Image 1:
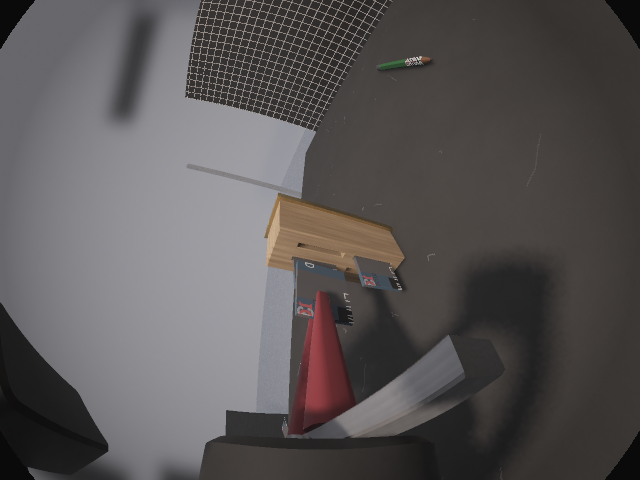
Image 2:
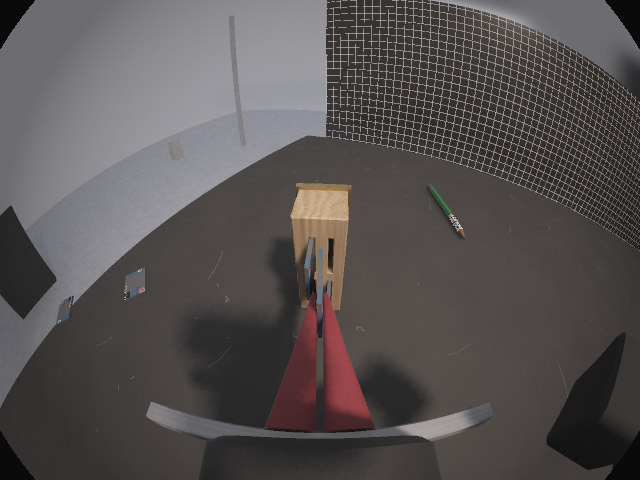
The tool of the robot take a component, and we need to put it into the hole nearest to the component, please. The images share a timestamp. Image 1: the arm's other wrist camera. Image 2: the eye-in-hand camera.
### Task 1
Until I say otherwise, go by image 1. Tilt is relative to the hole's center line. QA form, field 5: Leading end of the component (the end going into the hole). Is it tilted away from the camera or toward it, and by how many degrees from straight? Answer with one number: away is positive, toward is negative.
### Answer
6°
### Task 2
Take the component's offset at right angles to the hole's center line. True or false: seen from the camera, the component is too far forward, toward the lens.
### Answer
False
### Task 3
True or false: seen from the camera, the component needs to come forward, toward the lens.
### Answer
True
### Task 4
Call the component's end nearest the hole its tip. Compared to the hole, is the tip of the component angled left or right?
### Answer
Right.
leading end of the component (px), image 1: x=320, y=267
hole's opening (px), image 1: x=321, y=250
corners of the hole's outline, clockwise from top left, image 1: x=299, y=243, x=343, y=253, x=341, y=257, x=297, y=247
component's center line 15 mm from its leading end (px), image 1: x=322, y=289
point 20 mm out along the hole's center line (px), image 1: x=327, y=280
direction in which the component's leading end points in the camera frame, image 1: [-0.06, -0.55, 0.84]
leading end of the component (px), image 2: x=320, y=268
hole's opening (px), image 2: x=330, y=257
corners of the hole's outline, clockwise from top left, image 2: x=328, y=238, x=333, y=239, x=332, y=273, x=327, y=272
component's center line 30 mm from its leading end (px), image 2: x=319, y=318
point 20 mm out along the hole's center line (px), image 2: x=327, y=288
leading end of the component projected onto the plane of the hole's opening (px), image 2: x=322, y=256
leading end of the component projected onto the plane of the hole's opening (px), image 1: x=318, y=256
